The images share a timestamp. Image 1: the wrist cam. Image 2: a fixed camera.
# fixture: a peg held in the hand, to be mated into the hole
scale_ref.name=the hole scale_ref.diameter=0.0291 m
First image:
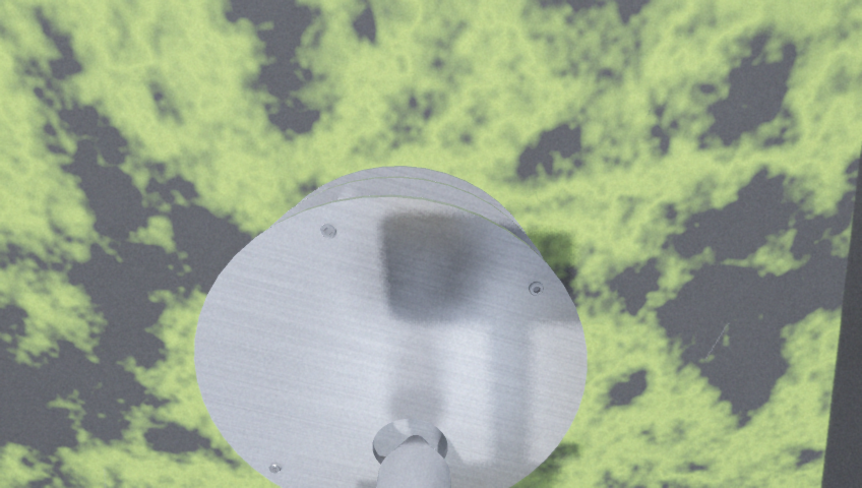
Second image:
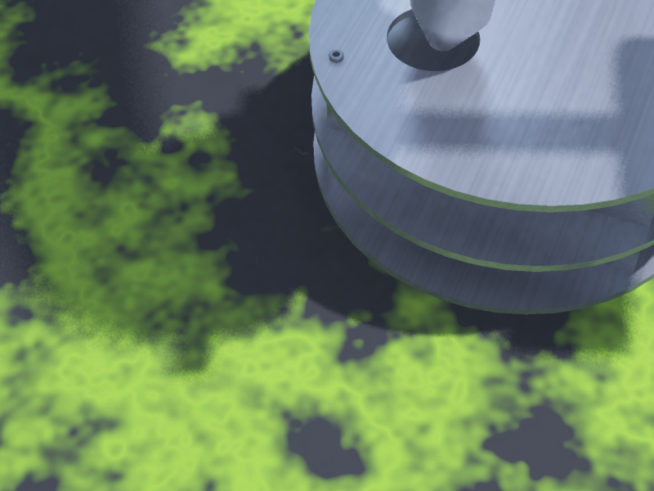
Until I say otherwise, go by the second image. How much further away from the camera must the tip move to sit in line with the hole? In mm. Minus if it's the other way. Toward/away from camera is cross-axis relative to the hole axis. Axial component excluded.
+2.2
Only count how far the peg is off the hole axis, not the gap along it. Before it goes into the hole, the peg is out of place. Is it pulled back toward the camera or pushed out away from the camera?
Pulled back
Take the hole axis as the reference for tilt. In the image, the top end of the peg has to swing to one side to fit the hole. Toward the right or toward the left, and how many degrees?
Toward the left, 8°
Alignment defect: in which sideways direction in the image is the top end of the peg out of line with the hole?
Right
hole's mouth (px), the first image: [410, 447]
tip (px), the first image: [415, 444]
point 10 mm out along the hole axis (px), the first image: [408, 471]
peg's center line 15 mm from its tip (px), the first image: [414, 476]
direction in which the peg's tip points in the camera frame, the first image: [-0.01, -0.23, 0.97]
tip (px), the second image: [441, 41]
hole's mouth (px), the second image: [433, 37]
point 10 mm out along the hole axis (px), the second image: [435, 13]
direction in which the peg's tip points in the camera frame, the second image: [-0.11, 0.57, 0.81]
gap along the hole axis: 0.7 mm
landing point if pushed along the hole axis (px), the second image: [441, 43]
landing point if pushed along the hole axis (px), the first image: [415, 442]
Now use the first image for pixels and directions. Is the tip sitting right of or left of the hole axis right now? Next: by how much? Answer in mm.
right, 2.1 mm
